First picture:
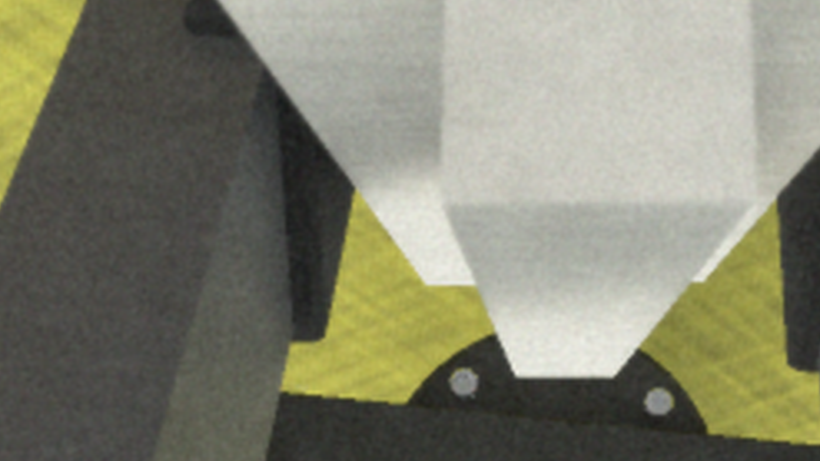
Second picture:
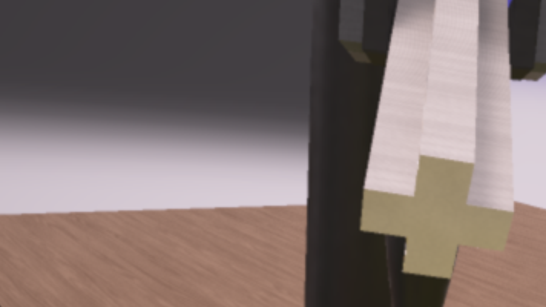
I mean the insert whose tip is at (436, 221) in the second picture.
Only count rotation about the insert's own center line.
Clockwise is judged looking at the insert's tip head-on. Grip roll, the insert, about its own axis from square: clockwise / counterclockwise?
clockwise

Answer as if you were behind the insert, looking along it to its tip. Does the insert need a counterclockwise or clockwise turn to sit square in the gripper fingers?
clockwise

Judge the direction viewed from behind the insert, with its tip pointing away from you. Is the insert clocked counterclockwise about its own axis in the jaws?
yes

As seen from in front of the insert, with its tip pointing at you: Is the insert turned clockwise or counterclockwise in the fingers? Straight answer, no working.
clockwise
